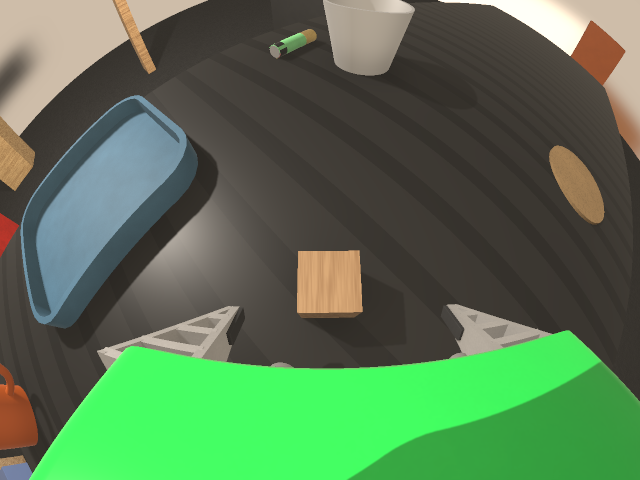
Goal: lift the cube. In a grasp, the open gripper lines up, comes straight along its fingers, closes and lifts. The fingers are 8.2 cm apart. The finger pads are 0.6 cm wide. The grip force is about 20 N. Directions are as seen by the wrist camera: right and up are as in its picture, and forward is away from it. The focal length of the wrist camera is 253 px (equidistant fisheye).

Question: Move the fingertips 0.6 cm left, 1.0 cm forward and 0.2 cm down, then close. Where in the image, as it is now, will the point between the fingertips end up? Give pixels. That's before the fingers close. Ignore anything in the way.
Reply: (330, 313)

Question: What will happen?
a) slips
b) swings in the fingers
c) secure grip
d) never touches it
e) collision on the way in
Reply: d

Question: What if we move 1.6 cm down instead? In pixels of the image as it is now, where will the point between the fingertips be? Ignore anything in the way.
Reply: (345, 352)
